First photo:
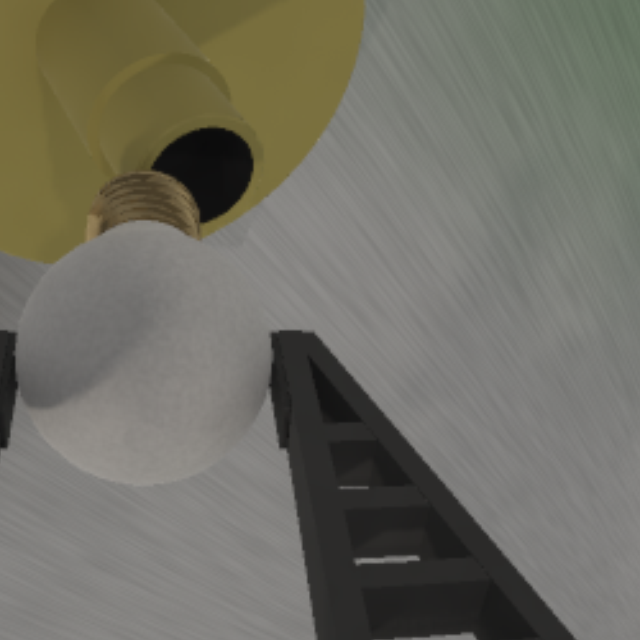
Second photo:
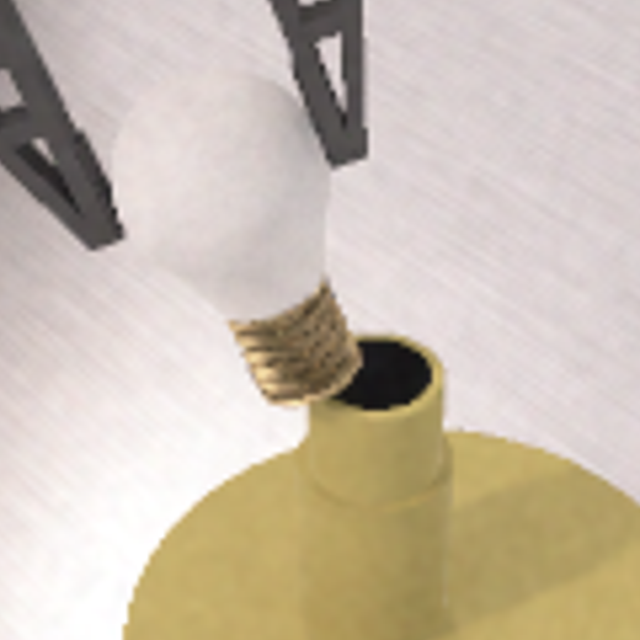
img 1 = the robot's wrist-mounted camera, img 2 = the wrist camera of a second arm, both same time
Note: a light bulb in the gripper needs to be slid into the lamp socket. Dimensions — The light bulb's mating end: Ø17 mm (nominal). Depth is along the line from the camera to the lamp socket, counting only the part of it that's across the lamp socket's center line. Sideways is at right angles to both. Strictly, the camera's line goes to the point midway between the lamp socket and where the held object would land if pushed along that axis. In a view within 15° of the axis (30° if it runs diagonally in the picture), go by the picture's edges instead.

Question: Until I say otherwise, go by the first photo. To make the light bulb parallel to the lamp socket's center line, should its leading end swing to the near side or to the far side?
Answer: near side
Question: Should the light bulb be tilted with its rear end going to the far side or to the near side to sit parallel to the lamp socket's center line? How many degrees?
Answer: far side, 15.9 degrees
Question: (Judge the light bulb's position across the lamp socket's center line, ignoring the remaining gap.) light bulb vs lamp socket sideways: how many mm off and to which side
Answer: 11 mm, left
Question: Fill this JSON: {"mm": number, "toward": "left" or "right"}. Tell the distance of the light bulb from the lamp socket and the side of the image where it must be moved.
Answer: {"mm": 11, "toward": "right"}
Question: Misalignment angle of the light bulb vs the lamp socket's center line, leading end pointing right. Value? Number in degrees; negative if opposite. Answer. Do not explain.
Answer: 13.2
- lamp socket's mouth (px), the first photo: (200, 177)
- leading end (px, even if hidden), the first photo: (143, 216)
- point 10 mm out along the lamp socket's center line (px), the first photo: (226, 212)
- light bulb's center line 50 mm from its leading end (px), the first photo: (143, 428)
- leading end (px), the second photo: (311, 376)
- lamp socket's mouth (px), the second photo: (376, 373)
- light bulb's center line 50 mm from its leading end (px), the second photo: (183, 93)
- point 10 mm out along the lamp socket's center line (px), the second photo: (376, 323)
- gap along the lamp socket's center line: 3 mm
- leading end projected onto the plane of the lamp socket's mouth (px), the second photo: (311, 390)
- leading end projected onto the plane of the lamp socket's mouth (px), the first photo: (137, 206)
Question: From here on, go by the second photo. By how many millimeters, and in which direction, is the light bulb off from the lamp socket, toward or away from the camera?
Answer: 4 mm toward the camera
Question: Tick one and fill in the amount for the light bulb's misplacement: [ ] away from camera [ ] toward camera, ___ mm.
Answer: Toward camera, 4 mm
